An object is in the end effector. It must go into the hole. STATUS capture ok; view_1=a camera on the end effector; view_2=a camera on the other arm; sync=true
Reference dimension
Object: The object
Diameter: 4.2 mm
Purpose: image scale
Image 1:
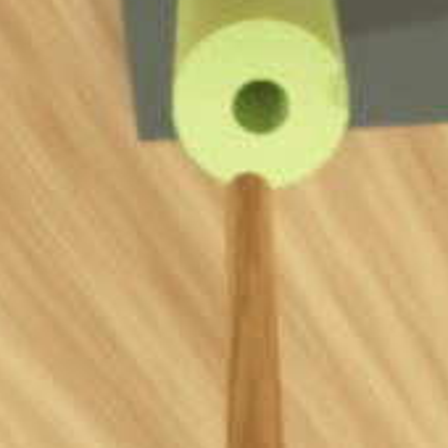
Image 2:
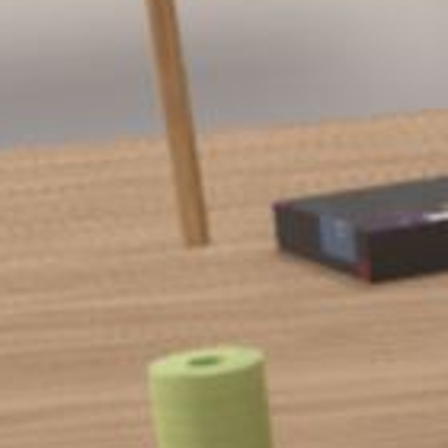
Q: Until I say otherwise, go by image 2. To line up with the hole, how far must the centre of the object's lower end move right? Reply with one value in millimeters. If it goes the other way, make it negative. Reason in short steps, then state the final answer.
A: Tip at (197, 246), hole at (206, 361)
Gap along the axis ≈ 17.4 mm
Pushed straight in, it lands at (211, 359)
Its miss has a component of 5.3 px right
Scale that way ≈ 6.66 px/mm
Offset = 5.3 / 6.66 = 0.8 mm
Answer: -0.8

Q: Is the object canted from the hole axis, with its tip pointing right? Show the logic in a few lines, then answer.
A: Tip at (197, 246)
30 mm back along its center line: (166, 43)
If it were straight, that would be at (171, 42)
The difference has a component of 5.6 px left
At about 6.94 px/mm, that's 5.6 / 6.94 = 0.8 mm
Its rear end leans asin(0.8 / 30) = 2° that way, so its tip points right
Answer: Yes

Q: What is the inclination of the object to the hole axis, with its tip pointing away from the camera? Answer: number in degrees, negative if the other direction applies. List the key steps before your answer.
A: If it were straight, the object would be seen about 81° from end-on
It's seen about 82° from end-on
Its rear end leans 82 - 81 = 1° away from the camera, so its tip points toward the camera
Answer: -1

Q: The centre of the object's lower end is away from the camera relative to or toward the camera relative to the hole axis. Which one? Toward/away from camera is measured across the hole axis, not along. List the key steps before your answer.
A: Image 2: tip at (197, 246), hole at (206, 361)
Image 1: tip at (248, 193), hole at (261, 107)
Let g be the gap along the axis, d the offset away from image 2's camera, and s the offset to the right in image 2
s ≈ 0.8 mm
In image 2 it looks 17.2 mm out along the axis: 0.97 g + 0.22 d = 17.2
In image 1 it looks -1.5 mm across the axis (right is positive): -0.84 d - 0.55 s = -1.5
Solving: g = 17.4 mm, d = 1.3 mm
Answer: Away
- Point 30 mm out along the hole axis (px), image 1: (269, 264)
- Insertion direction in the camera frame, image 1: [-0.02, -0.69, 0.73]
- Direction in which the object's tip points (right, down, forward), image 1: [-0.02, -0.71, 0.70]
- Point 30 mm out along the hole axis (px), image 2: (181, 163)
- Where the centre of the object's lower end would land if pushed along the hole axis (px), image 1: (245, 108)
